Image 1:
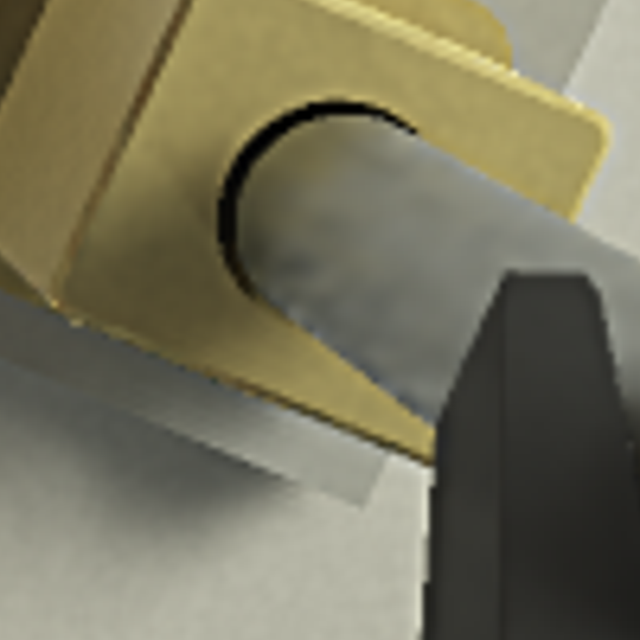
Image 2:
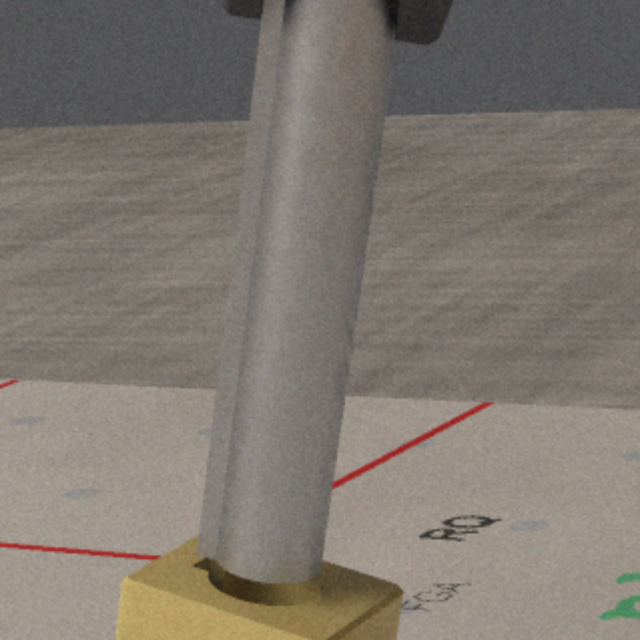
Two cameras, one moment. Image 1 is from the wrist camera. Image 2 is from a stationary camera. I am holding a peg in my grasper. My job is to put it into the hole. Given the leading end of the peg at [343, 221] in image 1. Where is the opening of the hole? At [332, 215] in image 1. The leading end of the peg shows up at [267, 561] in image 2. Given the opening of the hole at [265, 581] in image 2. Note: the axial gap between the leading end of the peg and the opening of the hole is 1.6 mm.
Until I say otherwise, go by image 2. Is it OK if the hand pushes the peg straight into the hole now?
Not yet. Roll the peg 22° clockwise, as seen from its back end. Then slide it straight in.
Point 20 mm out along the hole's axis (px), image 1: [472, 307]
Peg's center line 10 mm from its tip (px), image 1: [410, 265]
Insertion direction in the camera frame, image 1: [-0.01, -0.21, 0.98]
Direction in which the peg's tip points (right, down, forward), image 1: [-0.01, -0.21, 0.98]
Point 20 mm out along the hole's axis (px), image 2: [299, 327]
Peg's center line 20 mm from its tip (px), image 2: [302, 306]
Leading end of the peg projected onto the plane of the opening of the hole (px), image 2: [265, 582]
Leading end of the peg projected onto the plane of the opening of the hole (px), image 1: [332, 214]
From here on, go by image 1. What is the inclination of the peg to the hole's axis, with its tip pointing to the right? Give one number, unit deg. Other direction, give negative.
0
